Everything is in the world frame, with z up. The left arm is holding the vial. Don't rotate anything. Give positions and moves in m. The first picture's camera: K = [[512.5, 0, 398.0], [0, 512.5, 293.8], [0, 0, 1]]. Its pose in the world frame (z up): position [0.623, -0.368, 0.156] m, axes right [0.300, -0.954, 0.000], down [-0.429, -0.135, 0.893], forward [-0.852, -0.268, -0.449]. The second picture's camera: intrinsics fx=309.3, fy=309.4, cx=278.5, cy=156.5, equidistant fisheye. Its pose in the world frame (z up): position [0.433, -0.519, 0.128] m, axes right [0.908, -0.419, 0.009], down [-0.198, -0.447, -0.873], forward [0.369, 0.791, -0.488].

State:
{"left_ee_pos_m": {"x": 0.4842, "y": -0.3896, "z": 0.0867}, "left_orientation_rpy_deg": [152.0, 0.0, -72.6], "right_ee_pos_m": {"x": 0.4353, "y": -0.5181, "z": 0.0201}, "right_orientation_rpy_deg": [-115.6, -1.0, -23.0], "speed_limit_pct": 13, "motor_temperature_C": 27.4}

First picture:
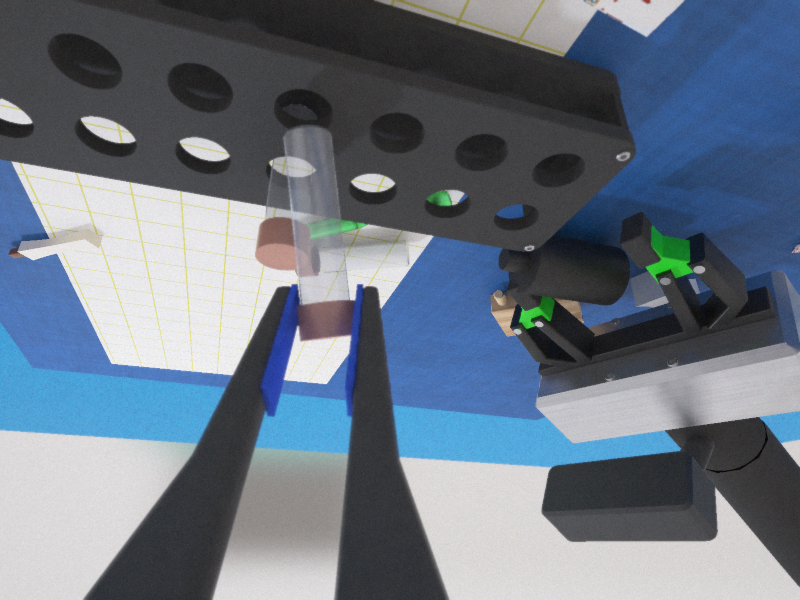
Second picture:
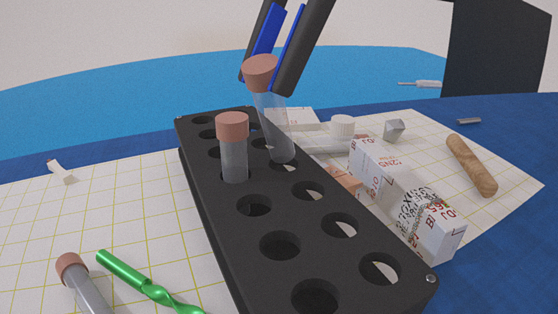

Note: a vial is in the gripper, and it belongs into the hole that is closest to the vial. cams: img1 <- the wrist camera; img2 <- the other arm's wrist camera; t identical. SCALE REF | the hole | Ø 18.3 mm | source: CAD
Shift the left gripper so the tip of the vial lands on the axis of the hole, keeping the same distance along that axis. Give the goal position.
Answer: {"x": 0.4853, "y": -0.3878, "z": 0.0867}
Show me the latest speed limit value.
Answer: 13%
